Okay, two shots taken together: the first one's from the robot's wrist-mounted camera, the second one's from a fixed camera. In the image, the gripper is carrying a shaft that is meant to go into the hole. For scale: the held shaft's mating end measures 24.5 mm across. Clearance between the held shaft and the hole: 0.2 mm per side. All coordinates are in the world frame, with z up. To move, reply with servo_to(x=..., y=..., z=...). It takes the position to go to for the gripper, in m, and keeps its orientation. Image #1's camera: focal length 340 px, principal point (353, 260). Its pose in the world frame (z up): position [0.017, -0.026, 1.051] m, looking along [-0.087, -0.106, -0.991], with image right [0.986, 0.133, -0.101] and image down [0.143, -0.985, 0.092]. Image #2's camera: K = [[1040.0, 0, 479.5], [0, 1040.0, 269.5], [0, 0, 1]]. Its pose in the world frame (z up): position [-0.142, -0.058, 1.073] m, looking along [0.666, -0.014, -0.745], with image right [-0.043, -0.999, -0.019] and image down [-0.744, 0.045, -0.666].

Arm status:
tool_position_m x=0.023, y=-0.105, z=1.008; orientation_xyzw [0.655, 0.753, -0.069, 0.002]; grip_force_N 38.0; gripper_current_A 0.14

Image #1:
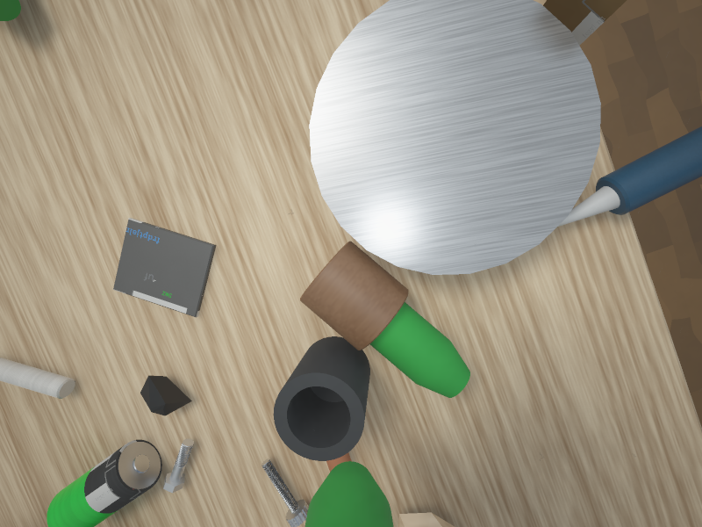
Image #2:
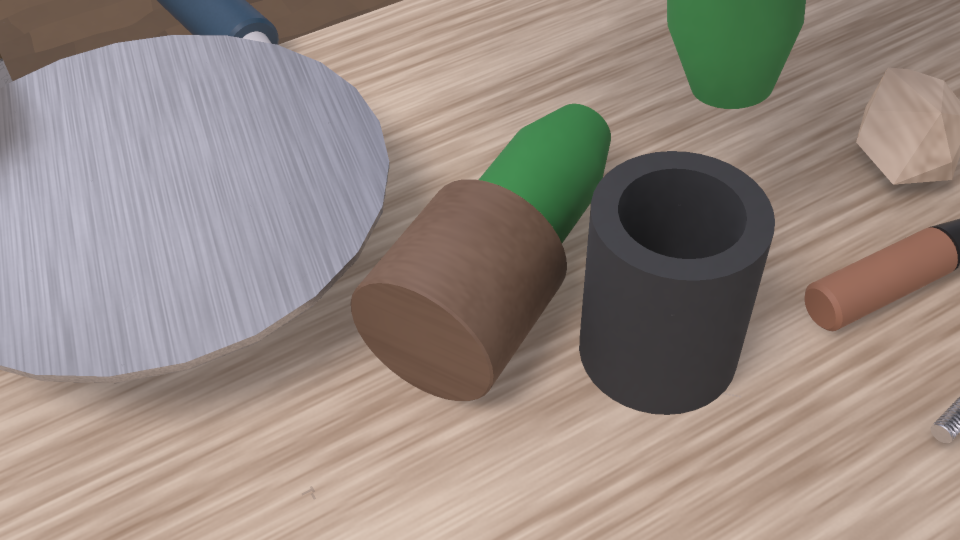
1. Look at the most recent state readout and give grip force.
38.0 N
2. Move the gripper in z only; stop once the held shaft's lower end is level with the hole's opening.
servo_to(x=0.023, y=-0.105, z=0.990)
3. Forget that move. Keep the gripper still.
servo_to(x=0.023, y=-0.105, z=1.008)
